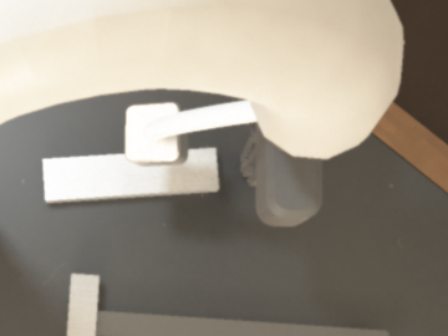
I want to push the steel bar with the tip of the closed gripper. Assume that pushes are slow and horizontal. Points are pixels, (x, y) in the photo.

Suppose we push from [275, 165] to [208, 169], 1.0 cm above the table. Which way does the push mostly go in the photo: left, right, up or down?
left

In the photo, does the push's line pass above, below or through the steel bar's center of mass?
Through it

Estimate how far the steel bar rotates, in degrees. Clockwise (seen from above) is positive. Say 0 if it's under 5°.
0
